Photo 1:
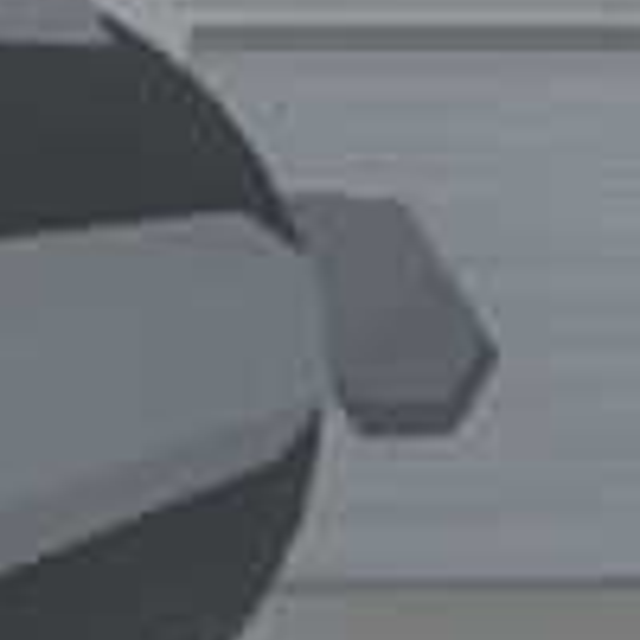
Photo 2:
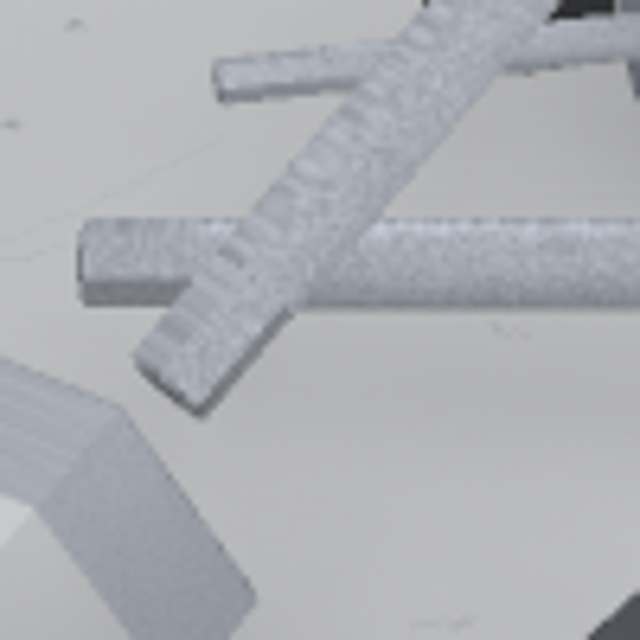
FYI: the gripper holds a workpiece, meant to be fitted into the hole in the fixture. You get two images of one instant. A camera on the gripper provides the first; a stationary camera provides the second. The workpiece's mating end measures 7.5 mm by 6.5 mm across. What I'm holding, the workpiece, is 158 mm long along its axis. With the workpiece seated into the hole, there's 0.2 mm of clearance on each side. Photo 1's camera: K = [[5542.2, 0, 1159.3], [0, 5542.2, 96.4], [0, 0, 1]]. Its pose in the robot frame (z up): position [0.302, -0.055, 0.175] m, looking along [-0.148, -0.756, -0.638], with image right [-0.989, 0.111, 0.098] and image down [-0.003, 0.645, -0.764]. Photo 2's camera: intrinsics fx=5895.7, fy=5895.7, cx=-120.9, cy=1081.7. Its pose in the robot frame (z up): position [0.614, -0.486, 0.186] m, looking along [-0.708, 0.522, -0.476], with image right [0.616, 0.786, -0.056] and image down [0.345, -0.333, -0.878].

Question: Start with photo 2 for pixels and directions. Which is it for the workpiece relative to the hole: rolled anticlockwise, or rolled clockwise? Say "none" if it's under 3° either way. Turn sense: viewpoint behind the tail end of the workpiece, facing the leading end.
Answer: none
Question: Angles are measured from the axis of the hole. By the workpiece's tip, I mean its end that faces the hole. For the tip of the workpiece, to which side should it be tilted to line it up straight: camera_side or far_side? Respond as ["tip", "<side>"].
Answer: ["tip", "camera_side"]
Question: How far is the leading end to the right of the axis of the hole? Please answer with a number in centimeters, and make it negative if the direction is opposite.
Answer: -0.2
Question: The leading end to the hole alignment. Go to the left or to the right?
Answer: right
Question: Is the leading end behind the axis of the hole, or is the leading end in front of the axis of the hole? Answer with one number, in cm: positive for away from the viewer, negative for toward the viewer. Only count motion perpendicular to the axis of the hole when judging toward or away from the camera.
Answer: -0.4
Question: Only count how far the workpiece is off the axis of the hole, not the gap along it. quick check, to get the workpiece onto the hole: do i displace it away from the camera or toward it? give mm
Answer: away from the camera, 4 mm
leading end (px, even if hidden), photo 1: (358, 279)
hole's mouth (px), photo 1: (405, 356)
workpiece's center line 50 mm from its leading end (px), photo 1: (139, 328)
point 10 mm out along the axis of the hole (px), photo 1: (408, 396)
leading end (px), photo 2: (165, 389)
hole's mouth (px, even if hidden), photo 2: (122, 479)
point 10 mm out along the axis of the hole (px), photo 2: (205, 379)
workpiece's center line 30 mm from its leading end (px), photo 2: (428, 79)
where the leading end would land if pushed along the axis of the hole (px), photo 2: (114, 451)
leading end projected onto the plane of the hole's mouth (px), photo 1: (357, 257)
